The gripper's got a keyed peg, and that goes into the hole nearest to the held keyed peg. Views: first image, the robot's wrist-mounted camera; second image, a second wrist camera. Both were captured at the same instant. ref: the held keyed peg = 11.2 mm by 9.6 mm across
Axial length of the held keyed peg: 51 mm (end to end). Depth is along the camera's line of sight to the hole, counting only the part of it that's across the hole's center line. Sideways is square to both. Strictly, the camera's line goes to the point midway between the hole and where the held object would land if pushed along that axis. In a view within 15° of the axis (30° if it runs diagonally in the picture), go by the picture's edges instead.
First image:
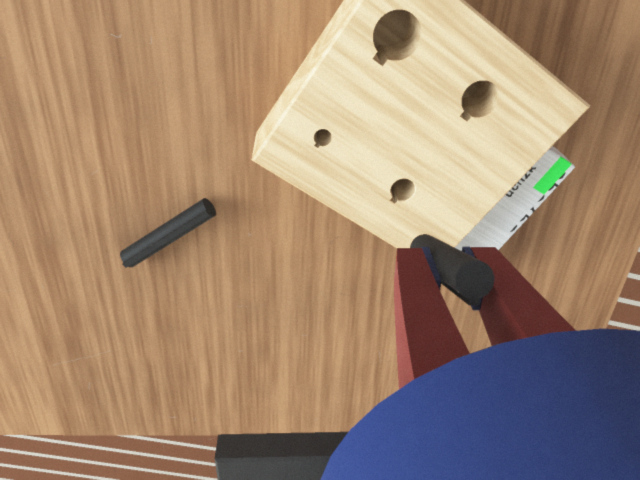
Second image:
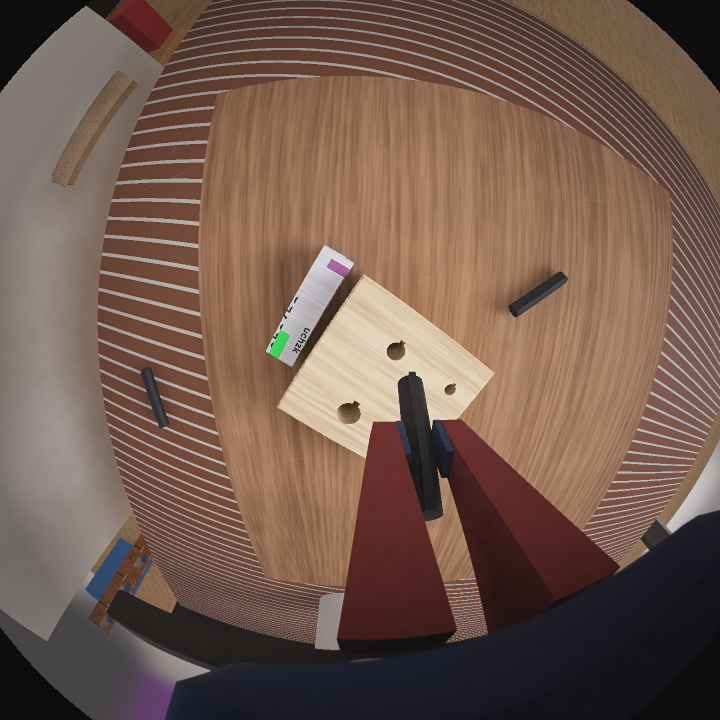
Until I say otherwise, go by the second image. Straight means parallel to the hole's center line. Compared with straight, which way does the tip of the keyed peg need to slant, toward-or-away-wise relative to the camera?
Away from the camera
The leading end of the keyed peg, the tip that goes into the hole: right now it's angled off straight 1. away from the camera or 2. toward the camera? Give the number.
2
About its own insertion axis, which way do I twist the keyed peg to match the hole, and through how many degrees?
Clockwise, through 35 degrees.
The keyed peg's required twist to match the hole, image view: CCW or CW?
CW
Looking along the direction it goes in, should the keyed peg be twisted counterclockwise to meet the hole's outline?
No.
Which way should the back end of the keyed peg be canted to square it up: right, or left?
It should be canted right.
